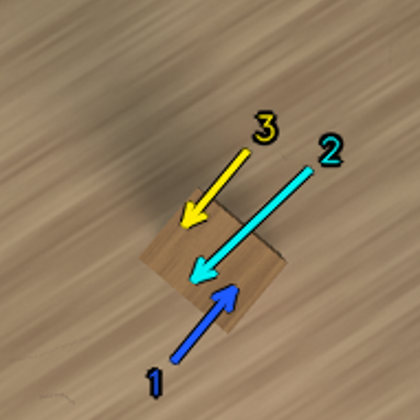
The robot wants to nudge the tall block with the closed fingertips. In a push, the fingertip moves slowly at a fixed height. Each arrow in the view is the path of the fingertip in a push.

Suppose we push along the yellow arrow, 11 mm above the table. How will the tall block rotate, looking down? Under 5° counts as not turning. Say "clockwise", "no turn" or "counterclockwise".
counterclockwise
